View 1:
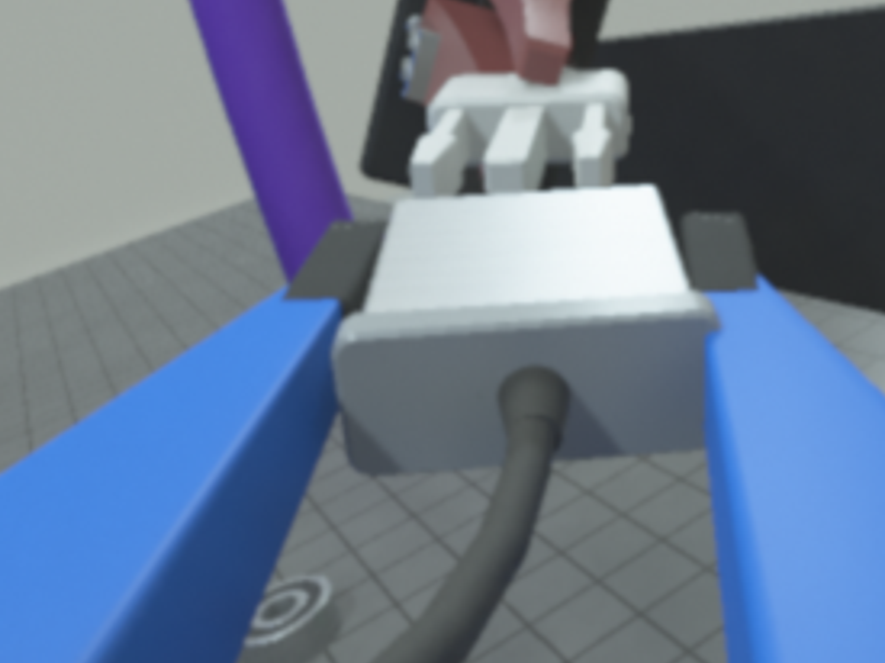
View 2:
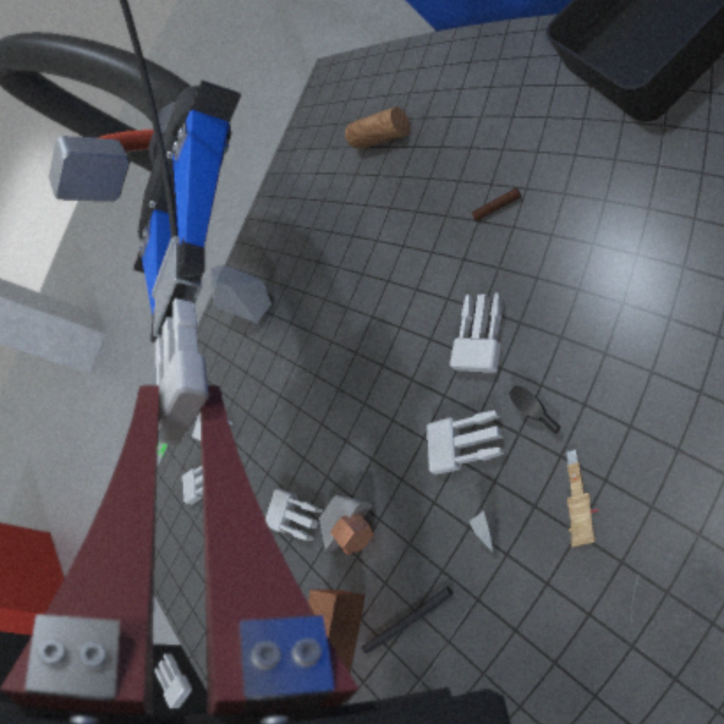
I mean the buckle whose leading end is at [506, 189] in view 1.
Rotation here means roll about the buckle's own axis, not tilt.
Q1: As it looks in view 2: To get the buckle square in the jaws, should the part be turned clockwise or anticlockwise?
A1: anticlockwise
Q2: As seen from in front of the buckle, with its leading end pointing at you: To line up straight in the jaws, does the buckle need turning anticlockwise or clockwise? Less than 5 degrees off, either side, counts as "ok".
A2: clockwise
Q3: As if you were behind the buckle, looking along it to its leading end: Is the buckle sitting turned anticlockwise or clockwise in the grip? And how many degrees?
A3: clockwise, 19.4 degrees
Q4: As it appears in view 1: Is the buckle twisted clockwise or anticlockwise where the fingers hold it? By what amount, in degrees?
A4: anticlockwise, 19.4 degrees
